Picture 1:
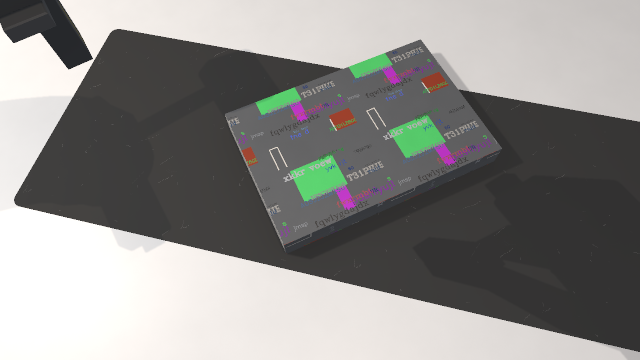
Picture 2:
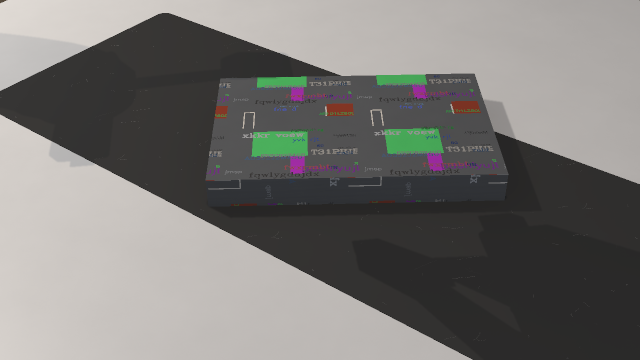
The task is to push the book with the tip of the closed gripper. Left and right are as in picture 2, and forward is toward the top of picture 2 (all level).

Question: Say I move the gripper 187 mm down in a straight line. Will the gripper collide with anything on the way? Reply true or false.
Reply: false
